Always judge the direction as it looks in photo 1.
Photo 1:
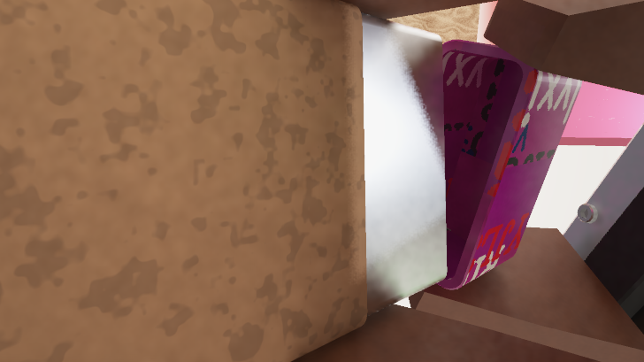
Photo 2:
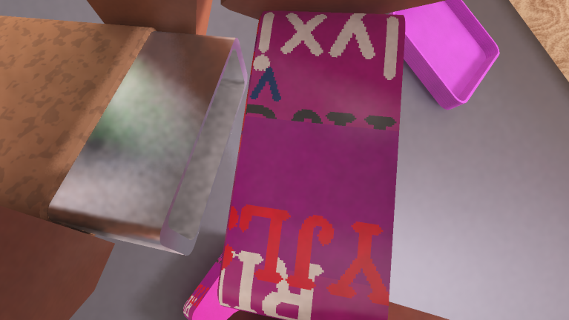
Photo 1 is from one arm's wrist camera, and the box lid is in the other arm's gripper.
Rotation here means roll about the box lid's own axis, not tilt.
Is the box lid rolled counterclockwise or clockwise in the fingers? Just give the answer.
counterclockwise

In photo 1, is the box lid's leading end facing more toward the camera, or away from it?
toward
